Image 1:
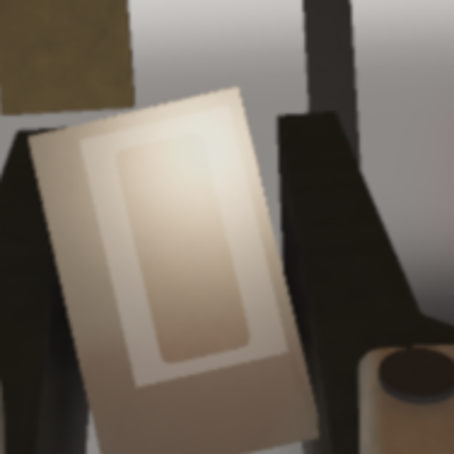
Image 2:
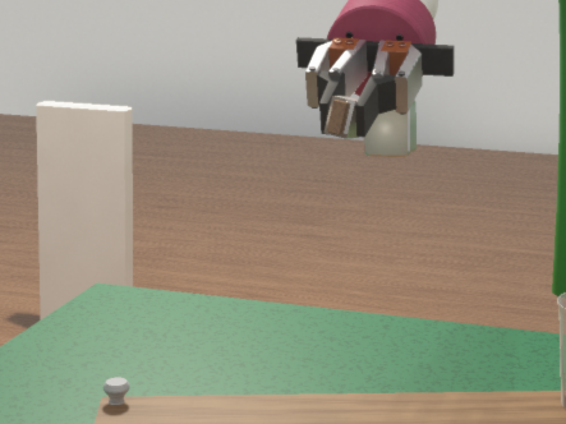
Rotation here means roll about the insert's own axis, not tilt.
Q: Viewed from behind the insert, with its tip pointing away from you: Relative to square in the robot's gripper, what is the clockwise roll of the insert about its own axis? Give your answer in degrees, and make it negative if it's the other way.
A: -10

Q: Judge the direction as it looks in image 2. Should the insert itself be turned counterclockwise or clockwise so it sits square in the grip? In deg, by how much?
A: 10° counterclockwise
